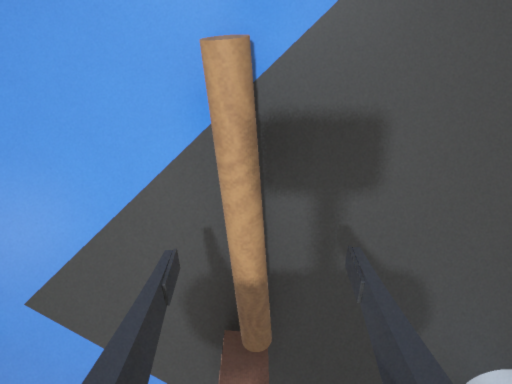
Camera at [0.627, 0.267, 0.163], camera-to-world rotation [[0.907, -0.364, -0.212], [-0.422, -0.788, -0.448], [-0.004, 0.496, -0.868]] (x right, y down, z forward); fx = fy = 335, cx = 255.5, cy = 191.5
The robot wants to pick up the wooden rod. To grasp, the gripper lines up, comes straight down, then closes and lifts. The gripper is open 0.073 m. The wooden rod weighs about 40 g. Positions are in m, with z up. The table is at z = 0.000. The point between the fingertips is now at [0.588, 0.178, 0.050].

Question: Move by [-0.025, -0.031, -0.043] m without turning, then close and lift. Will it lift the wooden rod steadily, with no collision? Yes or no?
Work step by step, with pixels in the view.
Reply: Open fingertips: [183, 260] and [304, 258]
Their height above the table: 0.007 m
Way in: clear.
The fingers overlap it by 0.014 m from their tips.
Width at the pads: 0.020 m
Once gripped, the pads press on it head-on.
Weight: about 40 g
Center of mass: [244, 226], 0.027 m horizontally from the middle of where it's gripped
The pads can hold that.
Answer: Yes

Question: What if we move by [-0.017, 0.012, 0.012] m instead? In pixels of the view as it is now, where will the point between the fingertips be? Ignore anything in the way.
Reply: [212, 268]

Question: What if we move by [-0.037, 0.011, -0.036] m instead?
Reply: [190, 221]

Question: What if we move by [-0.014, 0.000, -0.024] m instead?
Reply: [236, 234]

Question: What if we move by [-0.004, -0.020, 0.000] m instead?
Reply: [271, 289]
